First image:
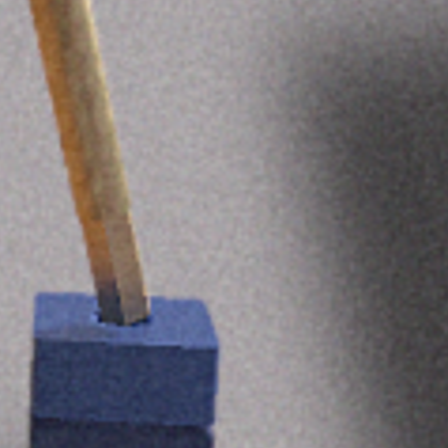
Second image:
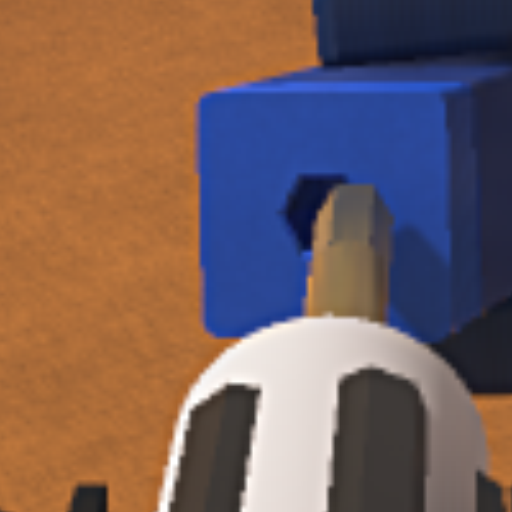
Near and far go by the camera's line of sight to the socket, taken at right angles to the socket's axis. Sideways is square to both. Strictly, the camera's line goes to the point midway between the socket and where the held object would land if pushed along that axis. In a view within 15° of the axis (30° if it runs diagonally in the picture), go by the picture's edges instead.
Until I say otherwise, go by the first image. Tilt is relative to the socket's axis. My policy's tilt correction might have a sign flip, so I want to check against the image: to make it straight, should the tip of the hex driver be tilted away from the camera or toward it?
The tip should be tilted toward the camera.
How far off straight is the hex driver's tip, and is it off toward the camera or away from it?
15°, away from the camera
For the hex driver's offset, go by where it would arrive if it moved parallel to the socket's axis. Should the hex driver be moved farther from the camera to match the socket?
Yes
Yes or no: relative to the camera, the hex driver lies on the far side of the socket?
No
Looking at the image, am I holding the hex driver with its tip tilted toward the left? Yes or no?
No
